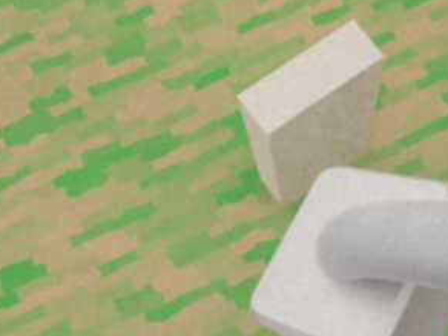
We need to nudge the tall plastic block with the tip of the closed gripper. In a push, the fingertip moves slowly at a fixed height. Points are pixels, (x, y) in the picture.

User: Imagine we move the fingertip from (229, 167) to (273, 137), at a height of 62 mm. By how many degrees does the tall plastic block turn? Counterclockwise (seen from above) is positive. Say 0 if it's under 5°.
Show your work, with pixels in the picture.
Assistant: In the picture, it goes mostly right.
The center of mass is at (313, 126). Projected to the push's height, it's at (312, 111).
The push's line passes through the center of mass.
Pushing right, through the center of mass, slides it with almost no turn.
Answer: 0
